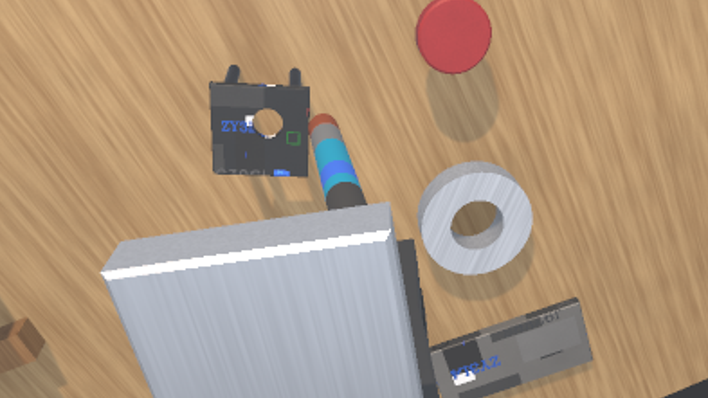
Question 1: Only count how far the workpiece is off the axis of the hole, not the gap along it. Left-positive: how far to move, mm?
20.0 mm
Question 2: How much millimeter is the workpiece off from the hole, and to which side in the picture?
20.0 mm to the right
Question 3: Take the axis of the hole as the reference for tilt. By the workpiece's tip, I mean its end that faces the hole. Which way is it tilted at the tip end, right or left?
left
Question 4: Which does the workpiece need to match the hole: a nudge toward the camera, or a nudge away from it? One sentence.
It needs a nudge away from the camera.
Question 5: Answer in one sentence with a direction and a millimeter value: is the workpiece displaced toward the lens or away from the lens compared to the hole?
It is displaced 5.1 mm toward the lens.
